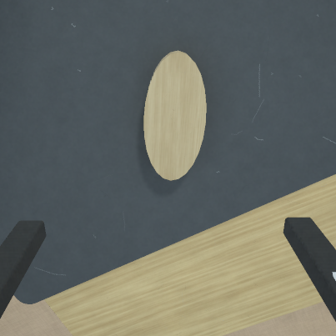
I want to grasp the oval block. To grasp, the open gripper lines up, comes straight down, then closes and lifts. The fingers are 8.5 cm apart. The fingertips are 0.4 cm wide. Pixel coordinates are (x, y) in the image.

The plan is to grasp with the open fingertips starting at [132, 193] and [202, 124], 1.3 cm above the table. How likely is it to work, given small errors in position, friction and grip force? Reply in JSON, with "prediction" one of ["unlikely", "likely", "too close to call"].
{"prediction": "unlikely"}
